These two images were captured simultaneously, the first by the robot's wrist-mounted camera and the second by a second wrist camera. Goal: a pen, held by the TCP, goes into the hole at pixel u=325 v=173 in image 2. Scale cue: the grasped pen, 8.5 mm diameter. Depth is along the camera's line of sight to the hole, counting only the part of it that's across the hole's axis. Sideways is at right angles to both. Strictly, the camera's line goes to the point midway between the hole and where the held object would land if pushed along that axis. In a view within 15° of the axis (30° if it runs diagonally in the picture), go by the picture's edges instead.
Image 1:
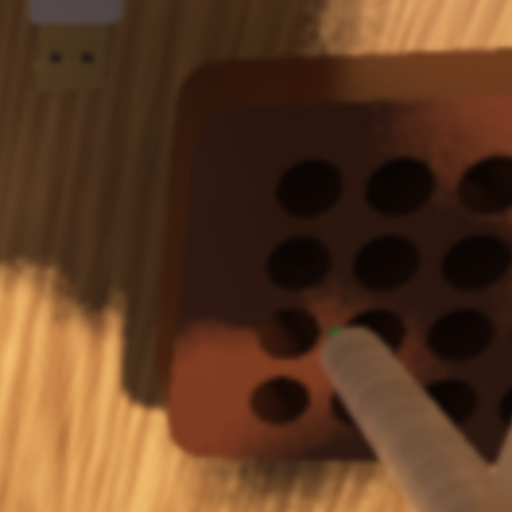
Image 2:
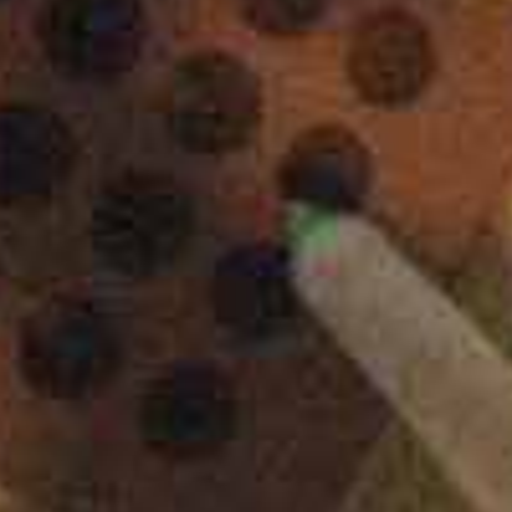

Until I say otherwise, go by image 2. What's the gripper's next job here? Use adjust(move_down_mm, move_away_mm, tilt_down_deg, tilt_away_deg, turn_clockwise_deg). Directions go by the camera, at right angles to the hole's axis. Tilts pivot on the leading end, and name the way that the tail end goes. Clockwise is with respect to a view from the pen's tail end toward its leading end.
adjust(-3.6, 5.9, -14, 1, 0)
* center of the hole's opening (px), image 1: (289, 334)
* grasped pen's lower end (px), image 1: (332, 328)
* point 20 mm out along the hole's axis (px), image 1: (313, 395)
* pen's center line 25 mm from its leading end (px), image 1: (363, 371)
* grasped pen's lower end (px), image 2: (290, 206)
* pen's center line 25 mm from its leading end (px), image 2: (373, 299)
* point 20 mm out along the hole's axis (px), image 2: (407, 188)
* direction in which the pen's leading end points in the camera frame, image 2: [-0.41, -0.32, 0.85]
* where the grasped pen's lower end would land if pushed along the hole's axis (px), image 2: (260, 199)
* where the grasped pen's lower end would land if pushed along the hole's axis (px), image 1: (321, 306)

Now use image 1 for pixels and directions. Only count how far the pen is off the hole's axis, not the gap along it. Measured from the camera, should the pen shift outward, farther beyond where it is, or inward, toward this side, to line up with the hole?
Outward

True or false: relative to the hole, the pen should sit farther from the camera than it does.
True
